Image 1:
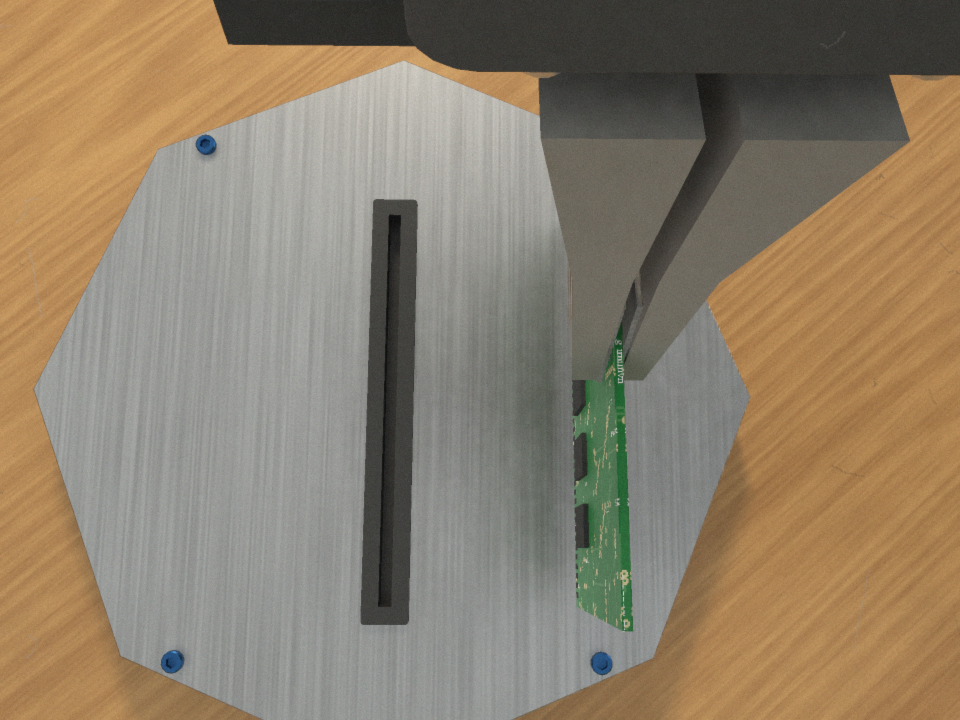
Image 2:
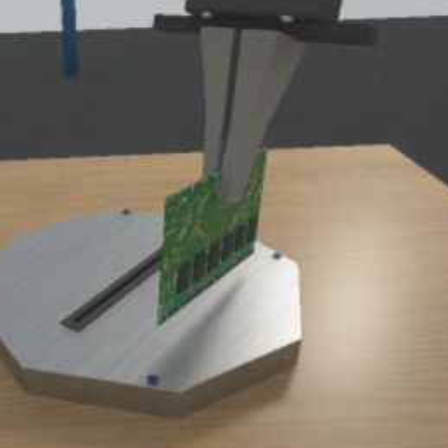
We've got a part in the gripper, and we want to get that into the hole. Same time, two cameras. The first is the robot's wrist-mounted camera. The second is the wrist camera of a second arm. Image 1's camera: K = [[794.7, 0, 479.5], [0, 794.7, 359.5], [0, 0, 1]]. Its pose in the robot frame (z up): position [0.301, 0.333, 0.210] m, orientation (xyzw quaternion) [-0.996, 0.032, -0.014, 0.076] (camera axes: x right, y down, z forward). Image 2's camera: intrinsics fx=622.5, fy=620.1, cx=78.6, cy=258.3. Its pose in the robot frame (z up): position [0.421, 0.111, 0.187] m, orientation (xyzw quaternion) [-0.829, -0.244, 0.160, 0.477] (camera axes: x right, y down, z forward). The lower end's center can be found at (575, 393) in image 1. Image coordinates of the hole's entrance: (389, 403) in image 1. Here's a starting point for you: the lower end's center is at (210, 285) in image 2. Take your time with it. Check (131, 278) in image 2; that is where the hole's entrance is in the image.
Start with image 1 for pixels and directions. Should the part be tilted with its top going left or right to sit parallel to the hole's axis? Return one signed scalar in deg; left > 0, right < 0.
-1
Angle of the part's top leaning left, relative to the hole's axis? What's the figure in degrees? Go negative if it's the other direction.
1
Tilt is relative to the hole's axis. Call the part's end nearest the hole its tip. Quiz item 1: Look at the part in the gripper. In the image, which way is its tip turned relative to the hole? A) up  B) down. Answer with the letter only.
B
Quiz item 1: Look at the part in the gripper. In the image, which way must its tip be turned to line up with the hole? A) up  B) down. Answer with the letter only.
A
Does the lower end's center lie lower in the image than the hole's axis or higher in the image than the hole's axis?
higher
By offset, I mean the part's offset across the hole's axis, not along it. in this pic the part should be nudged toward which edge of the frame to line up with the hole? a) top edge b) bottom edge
b
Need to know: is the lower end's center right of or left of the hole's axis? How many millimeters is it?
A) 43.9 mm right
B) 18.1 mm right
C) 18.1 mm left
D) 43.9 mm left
A
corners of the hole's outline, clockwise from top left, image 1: (388, 218), (400, 218), (391, 602), (378, 602)
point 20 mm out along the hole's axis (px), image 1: (381, 394)
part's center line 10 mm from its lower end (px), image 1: (580, 384)
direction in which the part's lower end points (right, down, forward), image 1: [0.00, 0.24, 0.97]
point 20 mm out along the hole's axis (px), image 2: (132, 245)
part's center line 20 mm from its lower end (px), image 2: (214, 247)
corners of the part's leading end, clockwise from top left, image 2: (159, 322), (249, 254), (251, 255), (163, 323)
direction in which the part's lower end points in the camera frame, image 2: [0.00, 0.91, 0.42]
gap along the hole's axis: 10.9 mm
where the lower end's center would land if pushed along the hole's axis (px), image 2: (209, 304)
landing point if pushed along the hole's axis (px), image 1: (569, 398)
